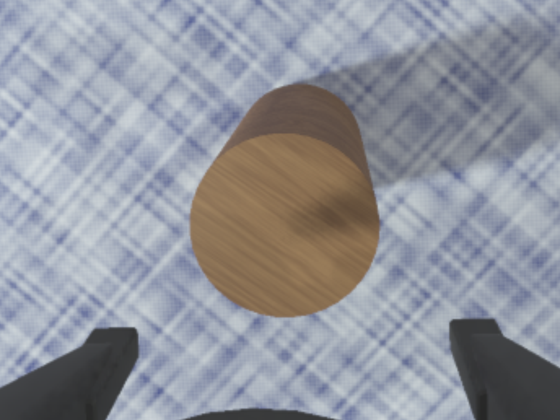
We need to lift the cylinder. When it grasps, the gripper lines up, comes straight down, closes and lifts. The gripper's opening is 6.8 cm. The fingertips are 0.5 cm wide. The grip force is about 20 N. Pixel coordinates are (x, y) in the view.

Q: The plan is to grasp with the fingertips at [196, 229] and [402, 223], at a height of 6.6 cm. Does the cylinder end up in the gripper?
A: Yes.
